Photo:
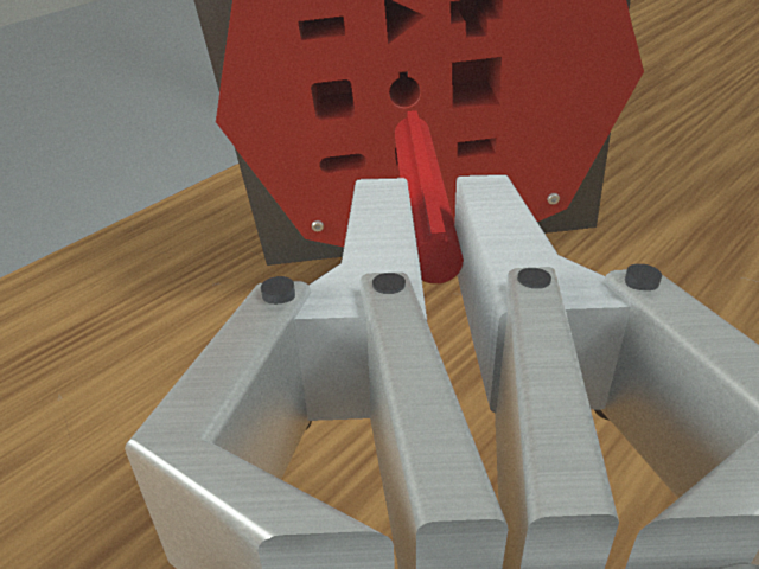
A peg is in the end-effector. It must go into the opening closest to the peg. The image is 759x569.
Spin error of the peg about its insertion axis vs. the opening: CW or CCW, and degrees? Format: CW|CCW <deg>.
CW 4

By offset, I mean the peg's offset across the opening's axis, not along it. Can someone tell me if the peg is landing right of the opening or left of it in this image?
It's landing left of it.

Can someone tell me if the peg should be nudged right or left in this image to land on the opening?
It should be nudged right.

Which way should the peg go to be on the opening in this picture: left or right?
right

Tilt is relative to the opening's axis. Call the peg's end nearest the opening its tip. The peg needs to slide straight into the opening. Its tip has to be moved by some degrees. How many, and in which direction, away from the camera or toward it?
5 degrees, toward the camera.

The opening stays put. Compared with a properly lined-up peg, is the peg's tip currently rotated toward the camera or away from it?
The tip is rotated 5° away from the camera.
